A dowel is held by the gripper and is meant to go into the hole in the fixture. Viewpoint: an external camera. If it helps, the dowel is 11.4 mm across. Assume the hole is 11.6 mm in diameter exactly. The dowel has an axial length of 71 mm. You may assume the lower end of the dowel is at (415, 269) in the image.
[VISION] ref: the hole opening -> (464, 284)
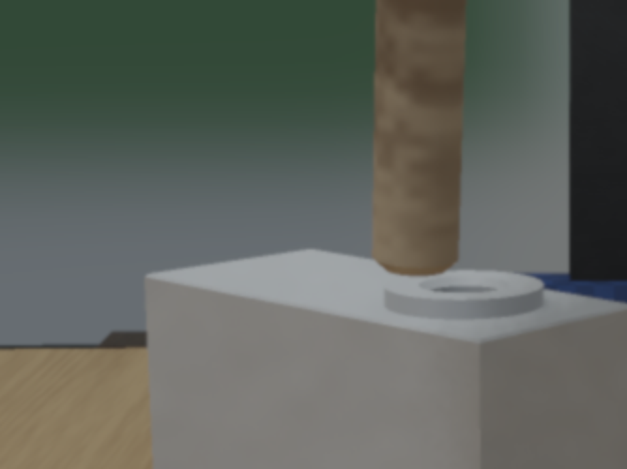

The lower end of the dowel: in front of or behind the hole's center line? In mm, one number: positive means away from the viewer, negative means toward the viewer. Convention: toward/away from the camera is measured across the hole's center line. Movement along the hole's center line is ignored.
-43.0
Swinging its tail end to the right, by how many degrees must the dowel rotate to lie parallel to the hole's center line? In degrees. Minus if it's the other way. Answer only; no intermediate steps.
-2
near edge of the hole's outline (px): (464, 291)
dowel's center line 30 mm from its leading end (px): (420, 47)
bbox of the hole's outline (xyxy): [427, 277, 501, 291]
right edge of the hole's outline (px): (501, 284)
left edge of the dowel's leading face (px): (384, 268)
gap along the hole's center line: 10.4 mm
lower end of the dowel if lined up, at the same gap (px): (463, 220)
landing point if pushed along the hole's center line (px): (416, 344)
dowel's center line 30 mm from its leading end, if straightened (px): (411, 45)
